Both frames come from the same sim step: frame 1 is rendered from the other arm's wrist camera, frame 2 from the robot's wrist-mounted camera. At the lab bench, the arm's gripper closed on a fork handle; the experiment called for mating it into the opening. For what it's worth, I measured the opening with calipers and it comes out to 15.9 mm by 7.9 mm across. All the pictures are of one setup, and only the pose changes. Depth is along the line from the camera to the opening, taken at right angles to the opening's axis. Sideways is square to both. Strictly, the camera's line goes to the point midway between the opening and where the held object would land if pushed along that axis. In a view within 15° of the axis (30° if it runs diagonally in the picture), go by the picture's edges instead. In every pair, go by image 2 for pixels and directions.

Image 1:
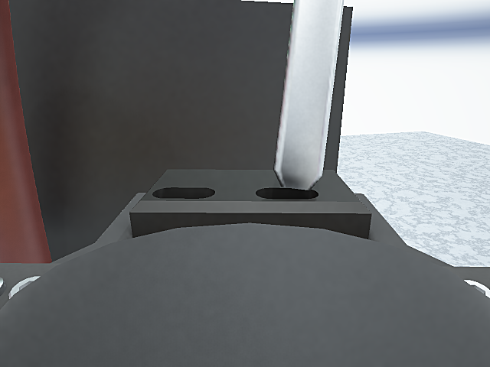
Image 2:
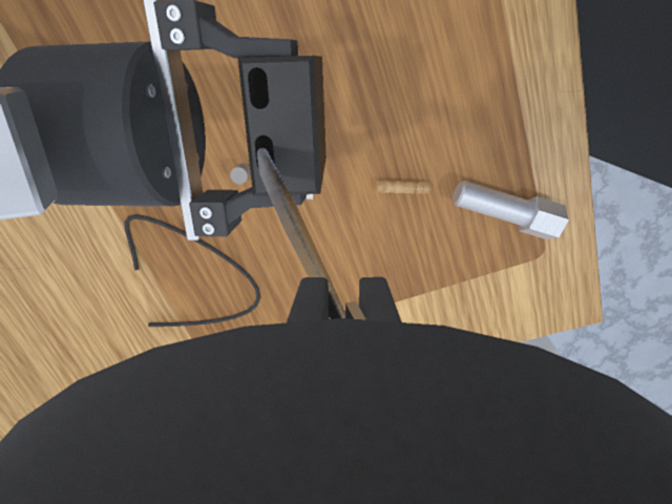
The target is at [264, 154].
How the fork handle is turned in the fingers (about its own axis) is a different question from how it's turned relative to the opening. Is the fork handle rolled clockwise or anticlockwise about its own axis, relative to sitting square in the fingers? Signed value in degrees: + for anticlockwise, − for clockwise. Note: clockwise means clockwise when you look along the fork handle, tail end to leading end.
-1

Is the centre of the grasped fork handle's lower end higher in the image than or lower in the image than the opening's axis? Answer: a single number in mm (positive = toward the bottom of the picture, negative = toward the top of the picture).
2.0

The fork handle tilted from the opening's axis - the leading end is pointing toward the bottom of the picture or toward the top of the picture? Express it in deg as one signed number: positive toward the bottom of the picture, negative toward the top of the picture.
-6

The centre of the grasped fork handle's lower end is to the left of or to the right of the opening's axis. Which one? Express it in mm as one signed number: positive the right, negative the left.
-1.1

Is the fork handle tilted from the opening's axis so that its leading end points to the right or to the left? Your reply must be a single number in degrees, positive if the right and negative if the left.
-18

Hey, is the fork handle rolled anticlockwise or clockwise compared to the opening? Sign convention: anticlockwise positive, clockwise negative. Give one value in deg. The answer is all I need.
-1
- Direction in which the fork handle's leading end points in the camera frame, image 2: [-0.29, -0.48, 0.82]

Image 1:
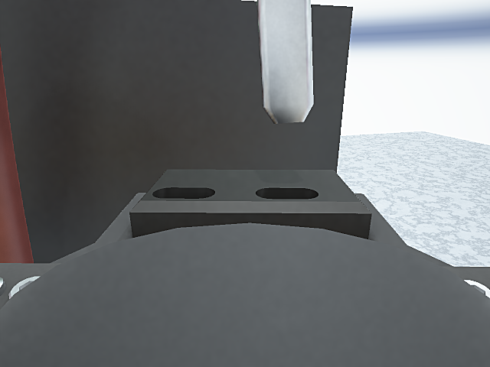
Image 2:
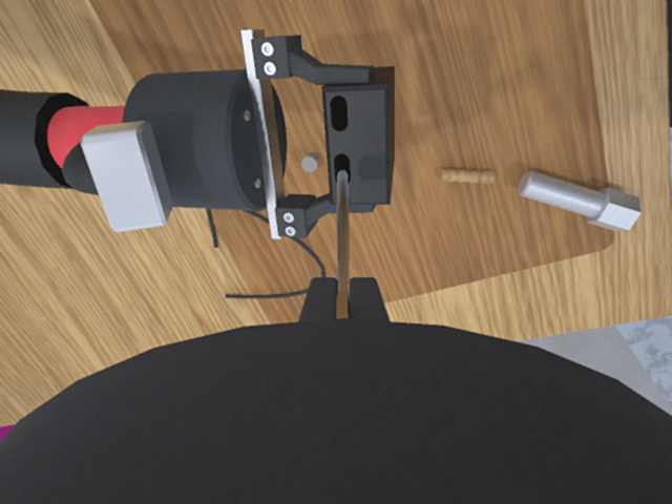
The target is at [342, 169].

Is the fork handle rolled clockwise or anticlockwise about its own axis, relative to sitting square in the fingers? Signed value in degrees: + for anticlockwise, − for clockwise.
2

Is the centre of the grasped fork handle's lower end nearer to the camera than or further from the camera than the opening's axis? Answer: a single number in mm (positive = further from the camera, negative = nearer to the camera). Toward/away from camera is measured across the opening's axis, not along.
-1.1

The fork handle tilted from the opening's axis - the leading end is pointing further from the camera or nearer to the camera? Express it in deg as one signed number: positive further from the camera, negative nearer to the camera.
7

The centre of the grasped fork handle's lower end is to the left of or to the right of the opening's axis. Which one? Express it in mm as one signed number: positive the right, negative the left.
2.4

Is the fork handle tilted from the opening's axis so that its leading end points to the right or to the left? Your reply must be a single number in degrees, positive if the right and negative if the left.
-5

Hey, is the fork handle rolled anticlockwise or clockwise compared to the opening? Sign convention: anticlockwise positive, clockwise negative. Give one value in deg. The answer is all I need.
-1
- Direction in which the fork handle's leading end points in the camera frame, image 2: [0.01, -0.41, 0.91]

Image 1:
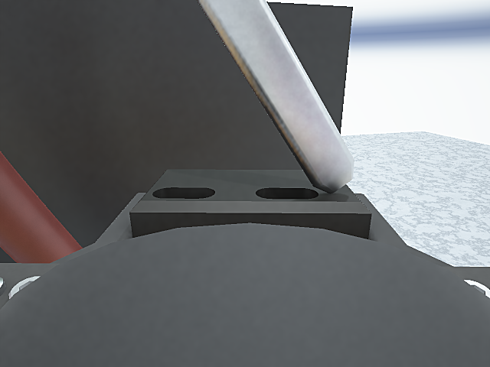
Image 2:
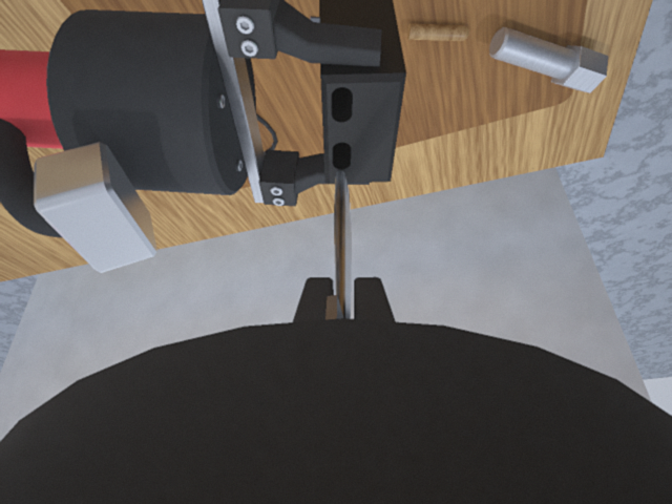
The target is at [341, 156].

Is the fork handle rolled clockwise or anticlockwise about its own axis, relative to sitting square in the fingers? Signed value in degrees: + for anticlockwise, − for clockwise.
13

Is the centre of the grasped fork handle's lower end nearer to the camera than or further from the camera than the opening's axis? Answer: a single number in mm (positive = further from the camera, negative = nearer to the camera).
13.5

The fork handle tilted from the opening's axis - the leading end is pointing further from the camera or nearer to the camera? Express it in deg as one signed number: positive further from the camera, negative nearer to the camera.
33

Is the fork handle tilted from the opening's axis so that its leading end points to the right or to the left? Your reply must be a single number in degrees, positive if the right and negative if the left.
1

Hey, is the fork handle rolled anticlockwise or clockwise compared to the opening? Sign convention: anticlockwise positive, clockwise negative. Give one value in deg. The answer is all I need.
13
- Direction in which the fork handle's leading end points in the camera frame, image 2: [0.01, -0.41, 0.91]

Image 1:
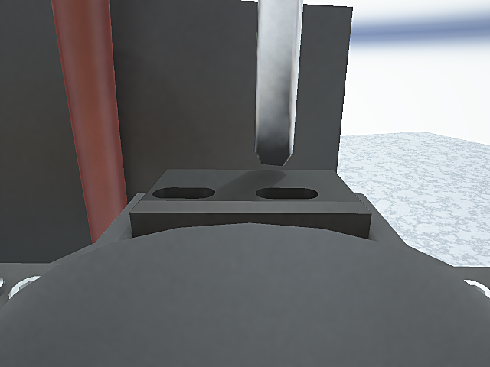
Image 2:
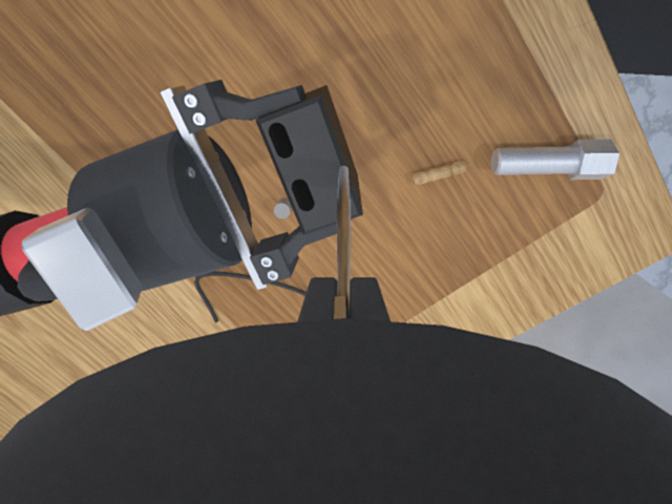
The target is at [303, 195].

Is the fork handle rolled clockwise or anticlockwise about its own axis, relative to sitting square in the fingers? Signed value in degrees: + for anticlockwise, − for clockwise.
4

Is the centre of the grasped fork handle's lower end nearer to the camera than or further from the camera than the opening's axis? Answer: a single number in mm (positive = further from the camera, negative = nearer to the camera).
-11.9

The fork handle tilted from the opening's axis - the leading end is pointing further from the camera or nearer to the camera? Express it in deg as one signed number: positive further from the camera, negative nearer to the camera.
-1

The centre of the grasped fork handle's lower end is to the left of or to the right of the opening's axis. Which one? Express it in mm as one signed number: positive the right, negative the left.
17.1

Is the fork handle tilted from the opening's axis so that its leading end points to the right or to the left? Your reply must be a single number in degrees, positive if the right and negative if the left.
0

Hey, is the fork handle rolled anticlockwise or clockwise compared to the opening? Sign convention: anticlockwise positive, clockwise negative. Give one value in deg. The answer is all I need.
-15
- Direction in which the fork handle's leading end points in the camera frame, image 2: [0.02, -0.43, 0.90]

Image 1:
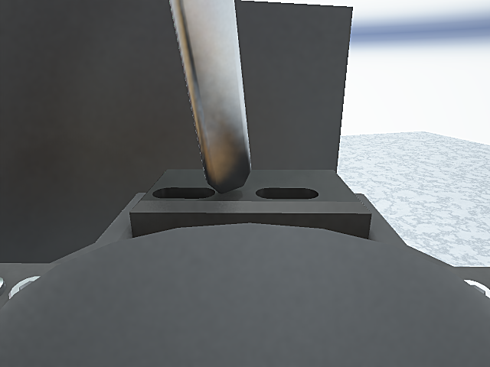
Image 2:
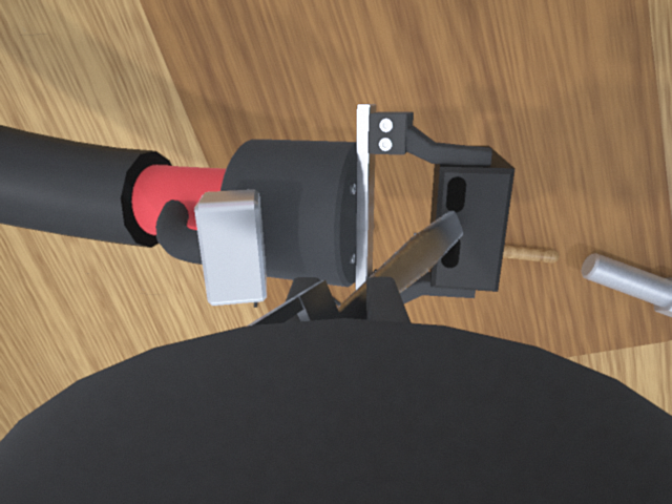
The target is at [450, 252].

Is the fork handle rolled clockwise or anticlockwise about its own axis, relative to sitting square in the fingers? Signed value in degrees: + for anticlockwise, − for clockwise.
25

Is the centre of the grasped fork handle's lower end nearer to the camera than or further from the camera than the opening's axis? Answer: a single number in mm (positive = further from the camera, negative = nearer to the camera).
-13.4

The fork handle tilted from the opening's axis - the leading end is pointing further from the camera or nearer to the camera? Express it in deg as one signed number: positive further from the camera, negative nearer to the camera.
9

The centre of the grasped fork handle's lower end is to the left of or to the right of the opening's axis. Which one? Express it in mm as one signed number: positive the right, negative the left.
4.9

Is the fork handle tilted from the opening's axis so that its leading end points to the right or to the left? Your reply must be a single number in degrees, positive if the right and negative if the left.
13

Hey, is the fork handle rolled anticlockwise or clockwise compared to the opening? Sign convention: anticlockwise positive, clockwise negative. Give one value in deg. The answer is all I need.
27
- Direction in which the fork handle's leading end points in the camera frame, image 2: [0.44, -0.23, 0.87]
